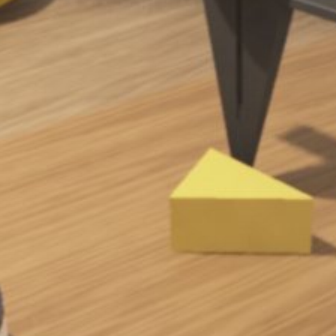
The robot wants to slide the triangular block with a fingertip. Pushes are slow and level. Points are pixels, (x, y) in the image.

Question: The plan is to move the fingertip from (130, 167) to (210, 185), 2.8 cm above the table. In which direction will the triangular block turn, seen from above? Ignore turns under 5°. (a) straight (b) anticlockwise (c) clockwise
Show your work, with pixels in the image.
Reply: In the image, it goes mostly right.
The center of mass is at (230, 207). Projected to the push's height, it's at (230, 189).
The push's line passes through the center of mass.
Pushing right, through the center of mass, slides it with almost no turn.
Answer: a
